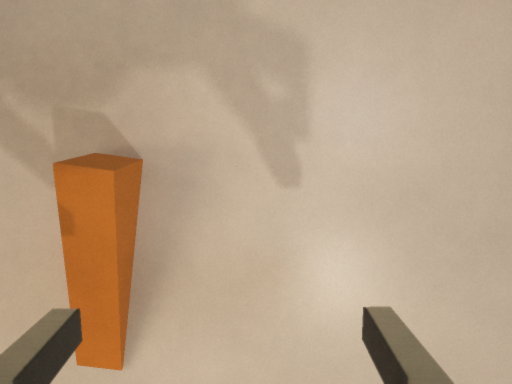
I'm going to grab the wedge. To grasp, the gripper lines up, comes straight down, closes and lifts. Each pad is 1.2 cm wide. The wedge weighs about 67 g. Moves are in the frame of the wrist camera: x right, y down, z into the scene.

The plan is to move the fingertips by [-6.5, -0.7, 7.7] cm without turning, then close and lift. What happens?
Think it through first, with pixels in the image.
Open fingertips: [13, 264] and [199, 264]
Their height above the table: 1.0 cm
Way in: clear.
The fingers overlap it by 2.0 cm from their tips.
Width at the pads: 2.5 cm
Once gripped, the pads press on it about 5° from head-on.
Weight: about 67 g
Center of mass: [102, 242], 1.3 cm horizontally from the middle of where it's gripped
The pads can hold that.
Answer: It's held firmly, and lifts cleanly.
